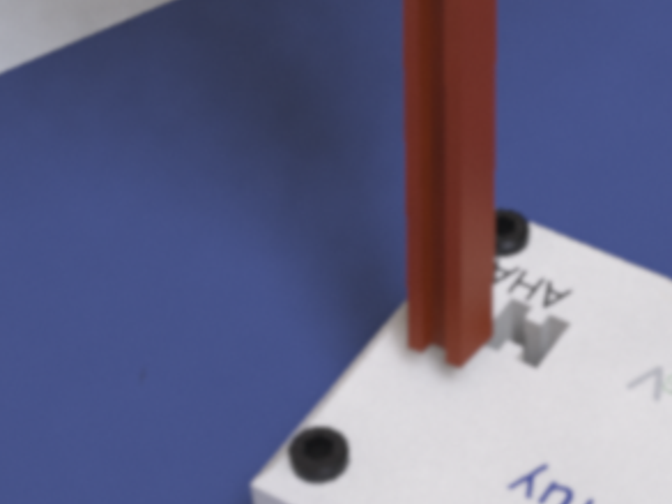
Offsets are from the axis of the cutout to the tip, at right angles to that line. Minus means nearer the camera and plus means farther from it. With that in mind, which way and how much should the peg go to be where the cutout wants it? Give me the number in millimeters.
+3.9 mm
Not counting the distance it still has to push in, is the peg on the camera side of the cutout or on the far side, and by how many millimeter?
On the camera side, 3.9 mm.
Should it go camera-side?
No.
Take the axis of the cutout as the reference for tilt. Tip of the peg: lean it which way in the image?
Right
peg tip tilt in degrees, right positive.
-2.0
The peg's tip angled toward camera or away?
toward
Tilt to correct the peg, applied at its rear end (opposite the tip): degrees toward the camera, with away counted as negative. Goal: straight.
10.6°
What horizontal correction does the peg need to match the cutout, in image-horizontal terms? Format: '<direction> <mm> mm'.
right 8.4 mm
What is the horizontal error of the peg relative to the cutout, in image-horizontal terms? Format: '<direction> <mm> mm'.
left 8.4 mm
